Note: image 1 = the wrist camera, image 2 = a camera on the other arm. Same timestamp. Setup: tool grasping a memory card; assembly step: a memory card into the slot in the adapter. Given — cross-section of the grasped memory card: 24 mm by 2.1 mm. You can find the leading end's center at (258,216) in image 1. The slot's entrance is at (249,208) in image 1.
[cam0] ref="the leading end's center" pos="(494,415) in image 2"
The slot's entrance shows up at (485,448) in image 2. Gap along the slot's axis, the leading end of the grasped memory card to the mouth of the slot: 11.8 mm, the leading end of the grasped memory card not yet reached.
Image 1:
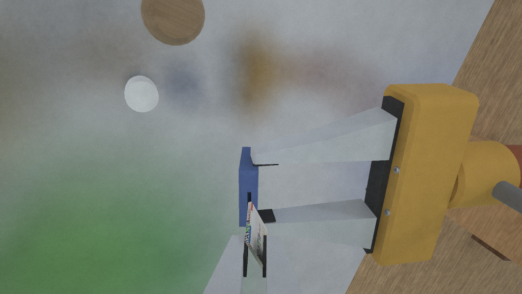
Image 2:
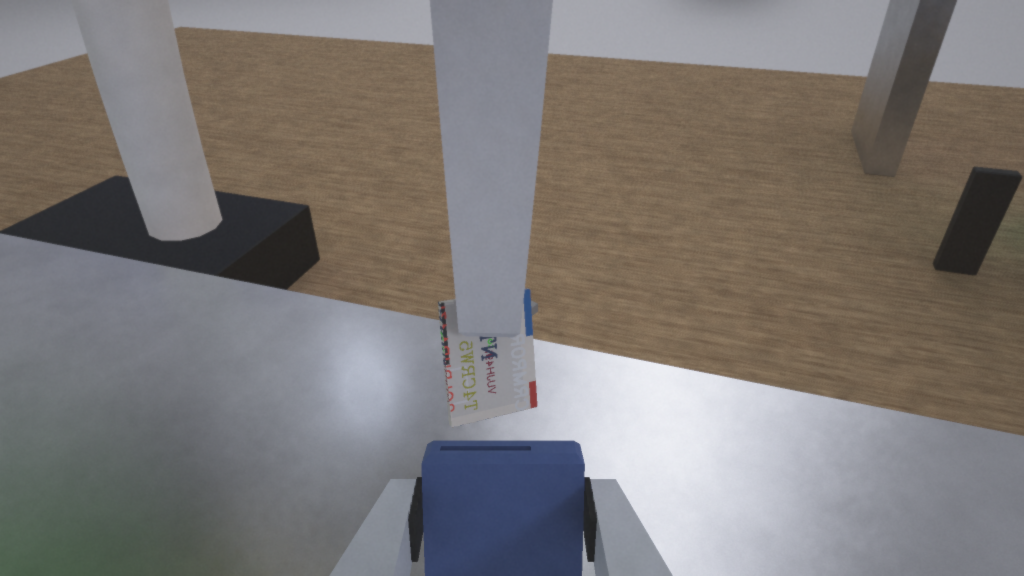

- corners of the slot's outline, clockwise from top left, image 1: (247,192), (251,192), (251,223), (247,223)
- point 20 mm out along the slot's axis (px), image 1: (247,228)
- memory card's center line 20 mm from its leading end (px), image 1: (257,240)
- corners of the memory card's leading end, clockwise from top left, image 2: (449,425), (534,404), (537,407), (451,428)
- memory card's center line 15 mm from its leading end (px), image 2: (490,360)
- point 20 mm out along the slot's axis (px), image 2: (485,378)
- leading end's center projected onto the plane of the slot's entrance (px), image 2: (494,458)
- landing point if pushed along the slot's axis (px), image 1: (258,205)
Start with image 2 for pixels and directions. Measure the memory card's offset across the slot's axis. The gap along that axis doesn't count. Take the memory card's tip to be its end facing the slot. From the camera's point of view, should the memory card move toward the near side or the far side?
Toward the far side.
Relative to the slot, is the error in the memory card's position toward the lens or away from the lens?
Toward the lens
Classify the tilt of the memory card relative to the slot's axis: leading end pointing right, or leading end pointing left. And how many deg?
4° right
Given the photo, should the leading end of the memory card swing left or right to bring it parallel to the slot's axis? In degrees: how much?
4° left
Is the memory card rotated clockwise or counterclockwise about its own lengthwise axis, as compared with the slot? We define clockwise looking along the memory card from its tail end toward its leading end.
counterclockwise
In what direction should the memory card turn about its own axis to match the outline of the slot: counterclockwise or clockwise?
clockwise
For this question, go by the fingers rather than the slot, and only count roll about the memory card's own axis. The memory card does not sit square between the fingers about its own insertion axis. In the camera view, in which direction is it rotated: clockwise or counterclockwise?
Counterclockwise
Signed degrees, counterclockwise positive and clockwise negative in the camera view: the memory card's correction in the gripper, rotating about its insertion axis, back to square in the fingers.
-25°
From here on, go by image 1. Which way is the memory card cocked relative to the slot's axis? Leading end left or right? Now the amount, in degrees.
0°
